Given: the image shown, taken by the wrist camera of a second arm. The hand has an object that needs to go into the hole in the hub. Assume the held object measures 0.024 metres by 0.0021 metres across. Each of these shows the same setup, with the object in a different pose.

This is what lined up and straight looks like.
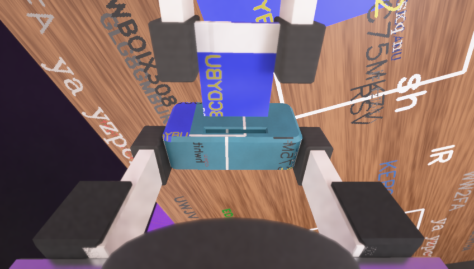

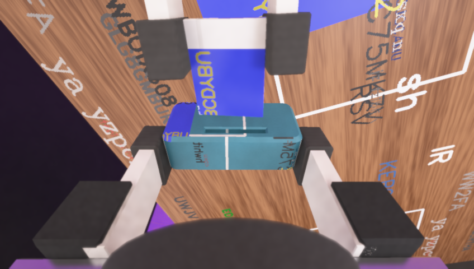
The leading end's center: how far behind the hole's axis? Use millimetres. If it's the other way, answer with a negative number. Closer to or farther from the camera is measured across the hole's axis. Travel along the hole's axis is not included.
-0.9

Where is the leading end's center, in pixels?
[230, 114]

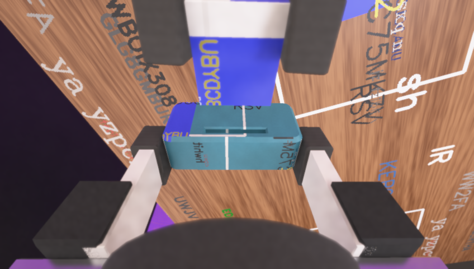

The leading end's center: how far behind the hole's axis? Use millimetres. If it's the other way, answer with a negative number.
-3.8

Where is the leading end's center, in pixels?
[235, 103]

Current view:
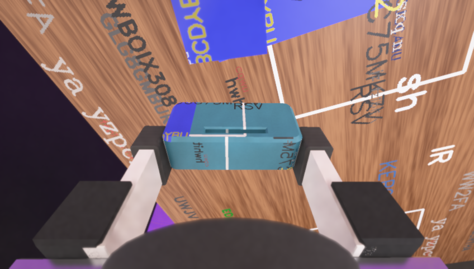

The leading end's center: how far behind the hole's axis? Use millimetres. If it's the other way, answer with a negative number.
-1.2

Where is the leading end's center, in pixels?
[227, 58]

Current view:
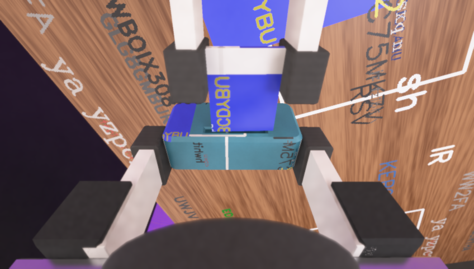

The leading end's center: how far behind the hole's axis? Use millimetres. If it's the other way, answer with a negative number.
-0.7

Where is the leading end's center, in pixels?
[242, 129]

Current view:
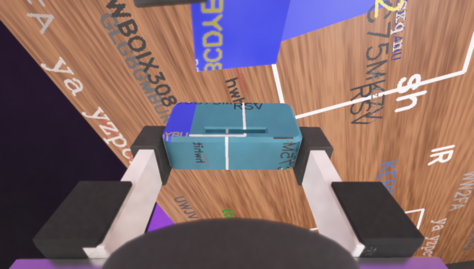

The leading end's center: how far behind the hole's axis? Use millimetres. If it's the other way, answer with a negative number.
-5.7

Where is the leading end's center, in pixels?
[236, 66]

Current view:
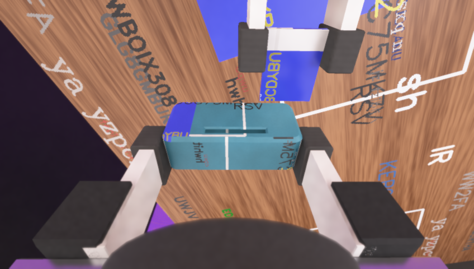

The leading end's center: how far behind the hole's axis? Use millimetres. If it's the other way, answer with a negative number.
26.1

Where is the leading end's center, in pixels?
[284, 100]

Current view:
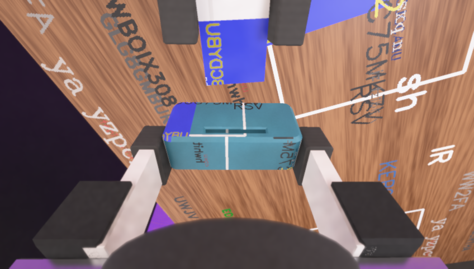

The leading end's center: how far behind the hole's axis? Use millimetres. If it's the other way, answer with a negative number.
15.3

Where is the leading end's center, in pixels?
[235, 82]
